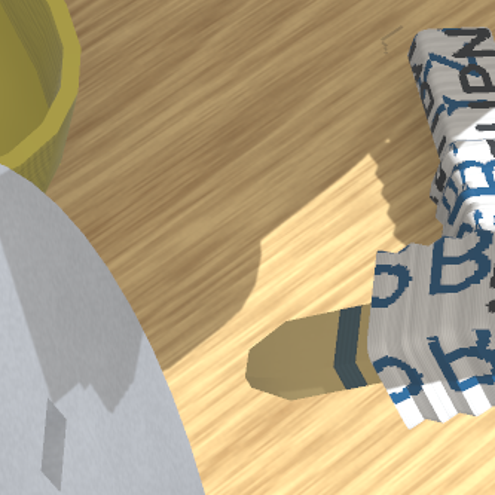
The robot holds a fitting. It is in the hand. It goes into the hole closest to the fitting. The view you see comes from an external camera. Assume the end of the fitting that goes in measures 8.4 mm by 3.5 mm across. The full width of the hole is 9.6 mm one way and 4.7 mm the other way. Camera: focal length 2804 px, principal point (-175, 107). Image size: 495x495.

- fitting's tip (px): (250, 368)
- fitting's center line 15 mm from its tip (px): (383, 341)
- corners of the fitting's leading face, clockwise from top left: (249, 349), (255, 360), (251, 387), (244, 376)
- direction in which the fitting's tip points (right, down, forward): [-0.85, 0.23, 0.46]
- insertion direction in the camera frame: [-0.85, 0.23, 0.46]
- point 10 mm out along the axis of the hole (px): (135, 428)
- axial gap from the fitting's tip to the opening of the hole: 24.6 mm
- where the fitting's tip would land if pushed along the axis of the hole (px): (44, 410)
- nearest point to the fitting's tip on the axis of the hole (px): (260, 403)

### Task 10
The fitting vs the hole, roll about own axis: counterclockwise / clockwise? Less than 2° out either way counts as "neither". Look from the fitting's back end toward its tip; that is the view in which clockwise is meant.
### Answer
clockwise

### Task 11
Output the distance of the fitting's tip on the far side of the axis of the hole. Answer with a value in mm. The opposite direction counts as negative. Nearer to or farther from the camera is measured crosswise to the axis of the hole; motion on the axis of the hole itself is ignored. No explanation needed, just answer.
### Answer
-0.6

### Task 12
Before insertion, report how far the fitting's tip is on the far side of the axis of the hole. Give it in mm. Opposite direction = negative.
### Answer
-0.6

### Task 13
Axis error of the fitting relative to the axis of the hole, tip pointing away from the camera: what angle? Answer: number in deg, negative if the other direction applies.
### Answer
0

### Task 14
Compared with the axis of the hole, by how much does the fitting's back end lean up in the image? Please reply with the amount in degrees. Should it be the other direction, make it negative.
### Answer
0
